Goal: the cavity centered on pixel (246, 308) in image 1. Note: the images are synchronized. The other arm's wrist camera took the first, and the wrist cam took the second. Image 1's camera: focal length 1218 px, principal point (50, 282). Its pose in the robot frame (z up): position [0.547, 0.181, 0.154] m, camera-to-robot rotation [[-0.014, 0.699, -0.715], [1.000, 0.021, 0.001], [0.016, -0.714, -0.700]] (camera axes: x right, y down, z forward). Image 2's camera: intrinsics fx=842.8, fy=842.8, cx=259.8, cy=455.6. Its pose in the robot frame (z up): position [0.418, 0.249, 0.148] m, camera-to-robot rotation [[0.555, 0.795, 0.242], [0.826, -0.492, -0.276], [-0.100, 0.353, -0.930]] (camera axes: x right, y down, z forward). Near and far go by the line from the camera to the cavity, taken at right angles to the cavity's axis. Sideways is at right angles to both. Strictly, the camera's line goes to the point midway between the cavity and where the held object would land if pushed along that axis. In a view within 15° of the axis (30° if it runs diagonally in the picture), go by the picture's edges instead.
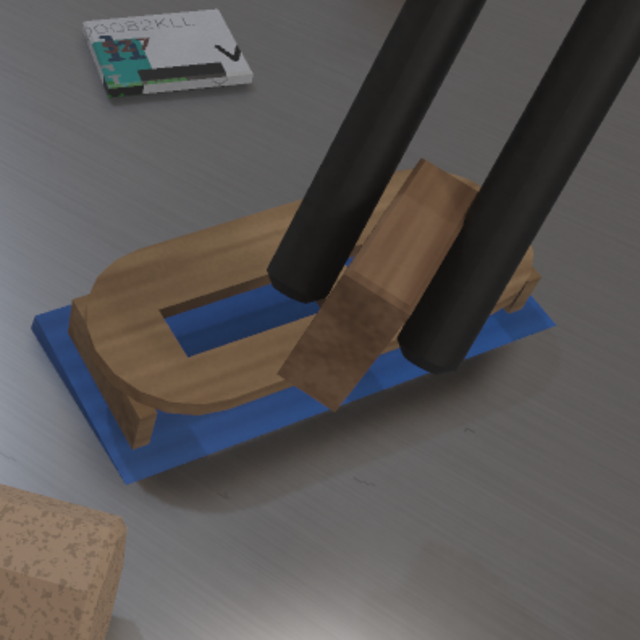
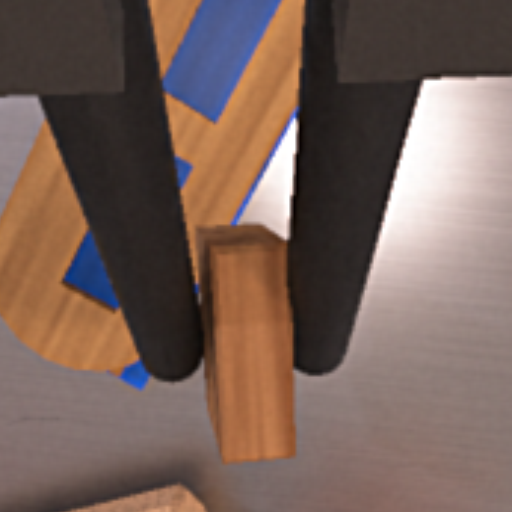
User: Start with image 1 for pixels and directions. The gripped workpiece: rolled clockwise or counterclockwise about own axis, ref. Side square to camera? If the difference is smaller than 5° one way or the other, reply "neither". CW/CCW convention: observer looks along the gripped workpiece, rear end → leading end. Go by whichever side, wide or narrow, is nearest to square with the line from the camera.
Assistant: neither

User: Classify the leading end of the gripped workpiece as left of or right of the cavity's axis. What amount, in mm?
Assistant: Right, 14 mm

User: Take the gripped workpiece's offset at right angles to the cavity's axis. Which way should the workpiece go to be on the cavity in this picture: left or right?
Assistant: left

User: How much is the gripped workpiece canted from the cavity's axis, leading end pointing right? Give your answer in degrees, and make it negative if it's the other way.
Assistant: -8.0

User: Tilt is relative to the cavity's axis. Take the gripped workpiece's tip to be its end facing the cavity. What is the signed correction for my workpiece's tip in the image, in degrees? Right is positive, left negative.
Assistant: 8.0°

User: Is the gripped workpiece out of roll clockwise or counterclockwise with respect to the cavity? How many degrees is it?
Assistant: Counterclockwise, 32.7°

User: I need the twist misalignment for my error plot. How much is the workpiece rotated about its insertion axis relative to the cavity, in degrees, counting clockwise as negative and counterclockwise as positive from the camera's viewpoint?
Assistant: 32.7°

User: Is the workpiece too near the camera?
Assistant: Yes

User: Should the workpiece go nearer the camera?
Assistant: No
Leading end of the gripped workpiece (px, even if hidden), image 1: (341, 335)
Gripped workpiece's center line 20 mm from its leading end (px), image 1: (404, 248)
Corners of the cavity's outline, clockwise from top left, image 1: (158, 309), (301, 263), (333, 308), (187, 357)
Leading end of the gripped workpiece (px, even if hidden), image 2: (232, 318)
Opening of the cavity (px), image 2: (125, 226)
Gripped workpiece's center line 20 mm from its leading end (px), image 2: (251, 351)
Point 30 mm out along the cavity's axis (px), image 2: (94, 268)
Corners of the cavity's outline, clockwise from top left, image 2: (135, 130), (194, 165), (115, 314), (60, 283)
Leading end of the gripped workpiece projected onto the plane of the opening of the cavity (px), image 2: (233, 288)
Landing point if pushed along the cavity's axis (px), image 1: (310, 404)

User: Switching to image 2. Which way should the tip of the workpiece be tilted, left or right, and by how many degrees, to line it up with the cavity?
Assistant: Right, 7.3 degrees

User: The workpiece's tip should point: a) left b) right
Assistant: b
